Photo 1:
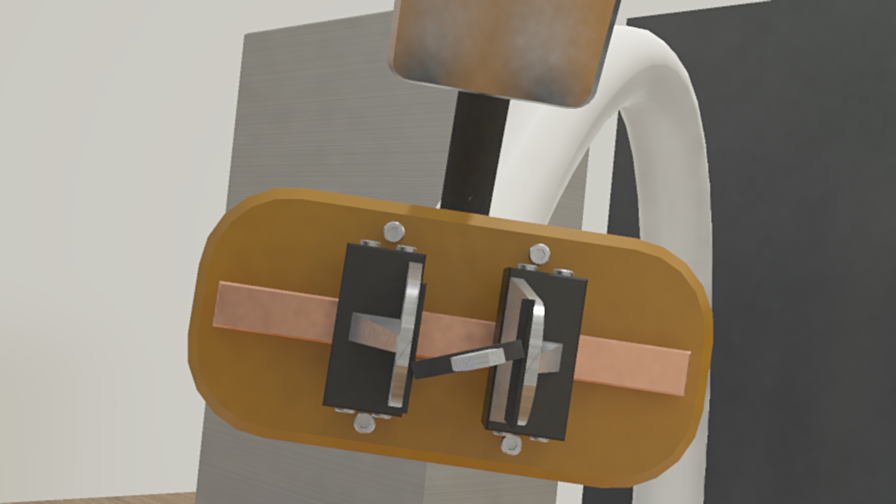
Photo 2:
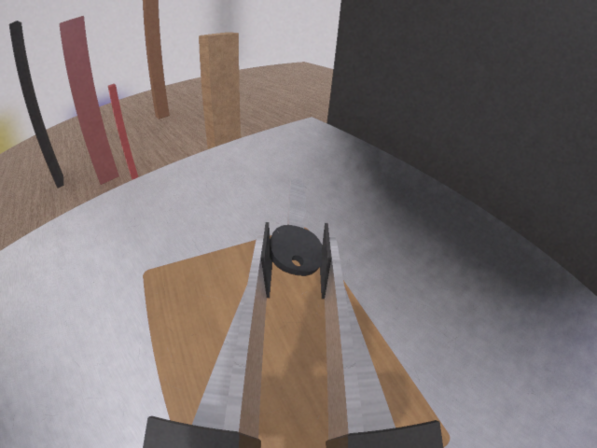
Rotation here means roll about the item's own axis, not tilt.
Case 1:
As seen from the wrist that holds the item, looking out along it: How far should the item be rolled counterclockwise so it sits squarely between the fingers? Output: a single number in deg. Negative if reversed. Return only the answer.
20
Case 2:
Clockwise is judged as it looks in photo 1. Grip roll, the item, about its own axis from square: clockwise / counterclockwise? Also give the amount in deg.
counterclockwise, 20°
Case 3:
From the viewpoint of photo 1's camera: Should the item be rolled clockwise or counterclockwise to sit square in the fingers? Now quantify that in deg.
clockwise, 20°
